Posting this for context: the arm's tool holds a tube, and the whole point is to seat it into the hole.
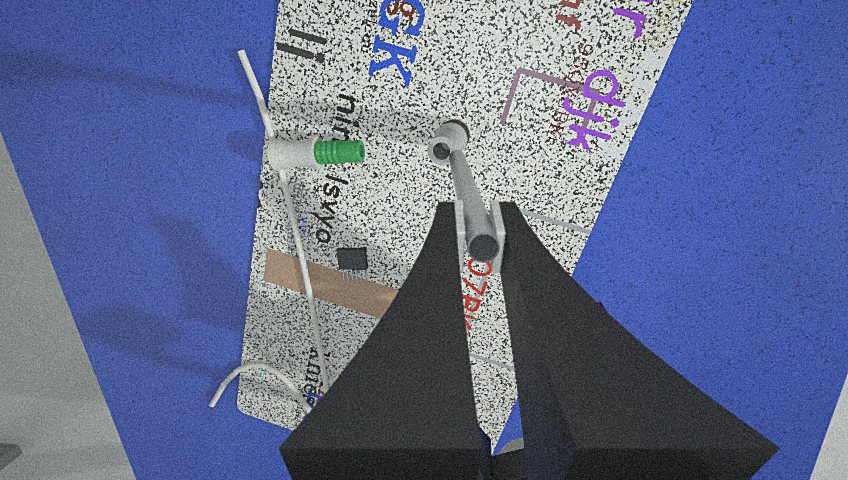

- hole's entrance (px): (441, 151)
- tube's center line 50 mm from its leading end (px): (463, 180)
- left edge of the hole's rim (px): (432, 150)

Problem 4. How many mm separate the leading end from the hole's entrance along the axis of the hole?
Hard to tell from nearly end-on: probably 0 to 16 mm. A side view would help.
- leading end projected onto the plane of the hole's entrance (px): (457, 156)
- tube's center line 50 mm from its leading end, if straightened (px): (443, 181)
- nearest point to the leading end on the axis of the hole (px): (440, 152)

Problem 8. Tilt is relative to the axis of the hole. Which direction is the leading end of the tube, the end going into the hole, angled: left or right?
left

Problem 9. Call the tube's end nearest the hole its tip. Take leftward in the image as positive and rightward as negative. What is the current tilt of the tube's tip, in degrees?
10°

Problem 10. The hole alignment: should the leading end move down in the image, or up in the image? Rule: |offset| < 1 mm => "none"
up

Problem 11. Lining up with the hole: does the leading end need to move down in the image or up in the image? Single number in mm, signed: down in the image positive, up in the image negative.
-2.6

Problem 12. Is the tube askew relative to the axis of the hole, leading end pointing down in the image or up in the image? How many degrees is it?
down, 1°

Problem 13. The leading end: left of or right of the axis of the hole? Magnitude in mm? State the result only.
right, 8.9 mm

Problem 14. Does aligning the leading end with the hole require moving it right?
no
